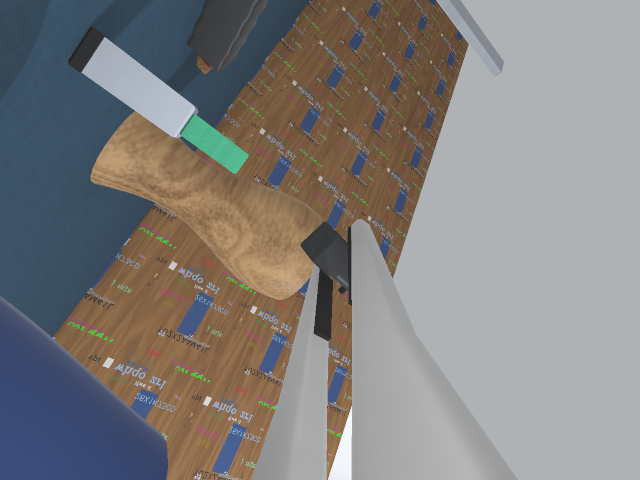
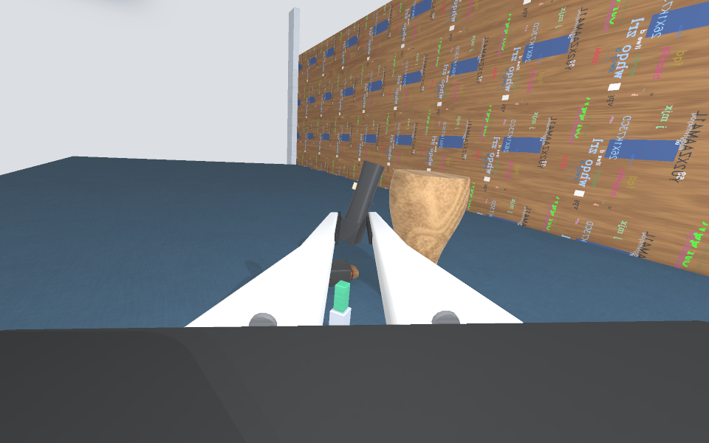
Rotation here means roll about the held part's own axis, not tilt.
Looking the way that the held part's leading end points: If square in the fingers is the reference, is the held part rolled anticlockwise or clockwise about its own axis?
clockwise
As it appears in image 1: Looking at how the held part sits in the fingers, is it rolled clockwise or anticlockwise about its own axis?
anticlockwise
